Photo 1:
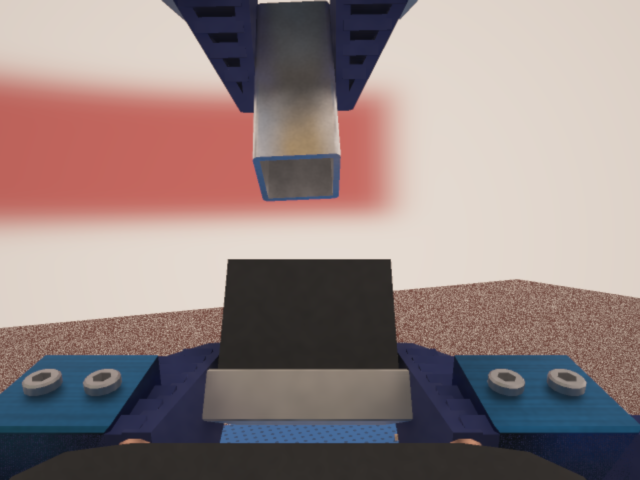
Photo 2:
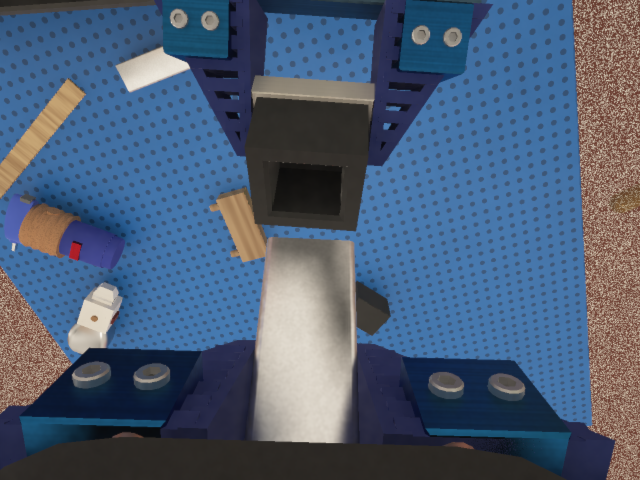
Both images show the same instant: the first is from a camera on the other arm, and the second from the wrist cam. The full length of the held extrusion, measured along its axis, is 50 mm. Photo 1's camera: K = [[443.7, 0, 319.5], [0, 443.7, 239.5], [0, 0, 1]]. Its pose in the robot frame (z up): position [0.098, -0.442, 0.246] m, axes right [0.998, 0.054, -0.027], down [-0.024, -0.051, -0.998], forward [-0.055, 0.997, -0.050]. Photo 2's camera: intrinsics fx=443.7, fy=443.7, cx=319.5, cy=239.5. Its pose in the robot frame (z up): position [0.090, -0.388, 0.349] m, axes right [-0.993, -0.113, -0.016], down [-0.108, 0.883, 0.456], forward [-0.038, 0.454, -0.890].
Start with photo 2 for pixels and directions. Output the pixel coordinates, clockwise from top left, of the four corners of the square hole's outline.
x=267, y=164, x=344, y=170, x=339, y=218, x=271, y=213
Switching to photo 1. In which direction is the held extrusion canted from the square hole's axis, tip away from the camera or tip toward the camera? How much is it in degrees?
1 degree toward
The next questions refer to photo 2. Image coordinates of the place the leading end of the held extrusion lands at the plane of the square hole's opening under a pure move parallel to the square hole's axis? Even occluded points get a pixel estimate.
x=317, y=185
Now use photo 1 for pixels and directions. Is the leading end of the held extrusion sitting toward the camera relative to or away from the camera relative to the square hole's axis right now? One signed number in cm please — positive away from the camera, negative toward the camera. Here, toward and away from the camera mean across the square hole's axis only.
-0.34
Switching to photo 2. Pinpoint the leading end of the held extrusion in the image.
x=309, y=262
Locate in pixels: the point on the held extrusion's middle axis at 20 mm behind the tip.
x=306, y=340
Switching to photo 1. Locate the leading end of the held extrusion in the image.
x=298, y=179
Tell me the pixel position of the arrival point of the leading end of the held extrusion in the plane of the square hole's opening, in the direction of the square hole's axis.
x=296, y=279
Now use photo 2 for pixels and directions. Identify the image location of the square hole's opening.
x=305, y=193
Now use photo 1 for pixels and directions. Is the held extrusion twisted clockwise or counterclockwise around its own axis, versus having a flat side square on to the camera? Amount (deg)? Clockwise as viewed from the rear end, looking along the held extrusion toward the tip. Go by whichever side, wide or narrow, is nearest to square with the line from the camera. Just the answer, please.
3 degrees clockwise
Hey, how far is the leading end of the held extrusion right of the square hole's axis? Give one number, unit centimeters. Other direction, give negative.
-0.32
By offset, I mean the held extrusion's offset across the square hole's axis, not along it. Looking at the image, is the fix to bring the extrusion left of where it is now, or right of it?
The fix is to bring it right.
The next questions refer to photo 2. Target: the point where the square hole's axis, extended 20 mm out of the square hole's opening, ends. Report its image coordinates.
x=299, y=250
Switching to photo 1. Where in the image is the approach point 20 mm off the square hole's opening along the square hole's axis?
x=311, y=206
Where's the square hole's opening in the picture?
x=310, y=284
